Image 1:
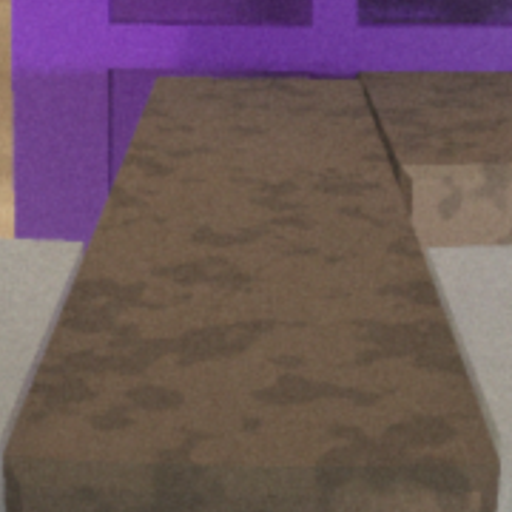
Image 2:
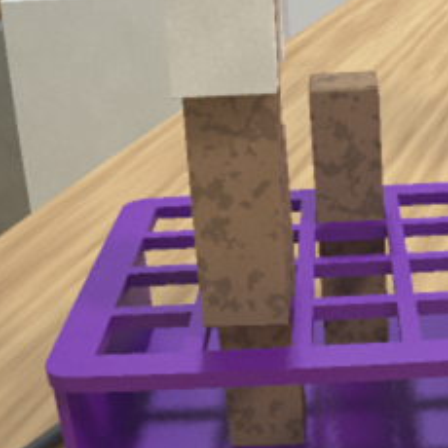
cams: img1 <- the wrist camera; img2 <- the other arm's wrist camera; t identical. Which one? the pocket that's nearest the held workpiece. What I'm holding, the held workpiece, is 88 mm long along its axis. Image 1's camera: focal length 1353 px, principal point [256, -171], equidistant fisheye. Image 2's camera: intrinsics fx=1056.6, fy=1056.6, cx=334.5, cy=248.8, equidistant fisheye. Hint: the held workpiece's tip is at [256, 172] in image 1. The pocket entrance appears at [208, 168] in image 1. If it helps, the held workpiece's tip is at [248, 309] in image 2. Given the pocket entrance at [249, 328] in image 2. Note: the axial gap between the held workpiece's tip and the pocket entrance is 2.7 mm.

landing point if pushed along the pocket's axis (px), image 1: [256, 166]
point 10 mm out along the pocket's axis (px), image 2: [245, 291]
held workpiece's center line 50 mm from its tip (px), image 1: [253, 355]
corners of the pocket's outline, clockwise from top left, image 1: [107, 67], [312, 70], [308, 265], [108, 261]
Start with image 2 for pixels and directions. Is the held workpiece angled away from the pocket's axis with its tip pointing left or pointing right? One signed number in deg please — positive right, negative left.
-1
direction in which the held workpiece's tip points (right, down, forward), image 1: [0.00, -0.01, 1.00]
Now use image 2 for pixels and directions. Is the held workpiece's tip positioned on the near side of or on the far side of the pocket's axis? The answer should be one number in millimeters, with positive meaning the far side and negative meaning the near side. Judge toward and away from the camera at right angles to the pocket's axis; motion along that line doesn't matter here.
5
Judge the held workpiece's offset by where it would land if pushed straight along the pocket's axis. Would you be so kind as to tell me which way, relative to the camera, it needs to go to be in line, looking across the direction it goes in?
Toward the camera
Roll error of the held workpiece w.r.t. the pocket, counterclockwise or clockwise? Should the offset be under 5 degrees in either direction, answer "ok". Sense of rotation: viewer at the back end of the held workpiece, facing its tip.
ok
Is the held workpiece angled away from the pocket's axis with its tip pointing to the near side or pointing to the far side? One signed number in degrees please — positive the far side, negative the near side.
0
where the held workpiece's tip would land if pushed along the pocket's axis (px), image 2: [249, 319]
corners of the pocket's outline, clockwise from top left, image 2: [210, 310], [294, 306], [291, 347], [201, 351]
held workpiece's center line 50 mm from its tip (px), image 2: [234, 116]
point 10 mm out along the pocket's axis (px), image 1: [205, 192]
